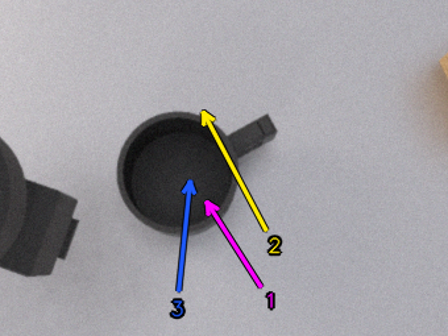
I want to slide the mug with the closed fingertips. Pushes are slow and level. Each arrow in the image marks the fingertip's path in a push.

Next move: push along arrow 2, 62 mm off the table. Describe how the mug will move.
It slides, and turns counterclockwise by about 45° (seen from above).
